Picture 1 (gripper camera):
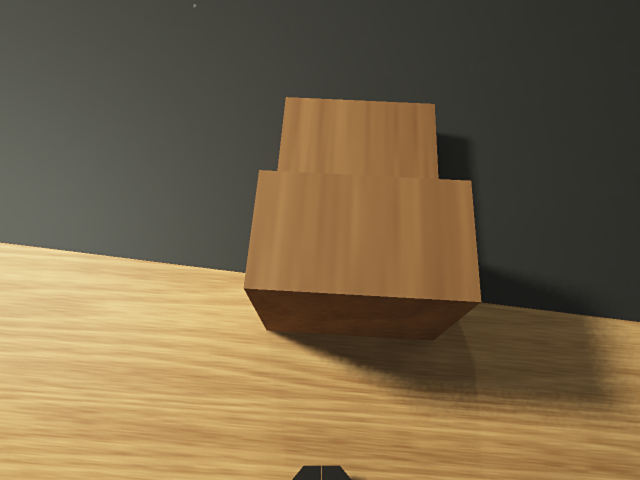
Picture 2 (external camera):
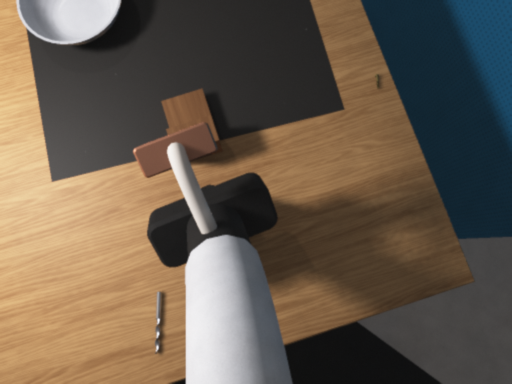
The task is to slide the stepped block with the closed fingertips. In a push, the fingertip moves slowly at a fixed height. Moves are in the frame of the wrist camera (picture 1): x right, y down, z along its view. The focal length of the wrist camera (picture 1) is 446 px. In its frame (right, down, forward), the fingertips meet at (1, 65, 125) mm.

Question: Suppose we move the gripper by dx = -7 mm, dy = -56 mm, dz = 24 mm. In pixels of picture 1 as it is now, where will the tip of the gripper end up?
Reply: (301, 267)

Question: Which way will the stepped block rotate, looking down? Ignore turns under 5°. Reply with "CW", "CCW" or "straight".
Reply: CW

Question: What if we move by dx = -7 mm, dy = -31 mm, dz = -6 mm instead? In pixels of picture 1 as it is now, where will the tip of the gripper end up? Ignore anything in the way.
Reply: (297, 367)
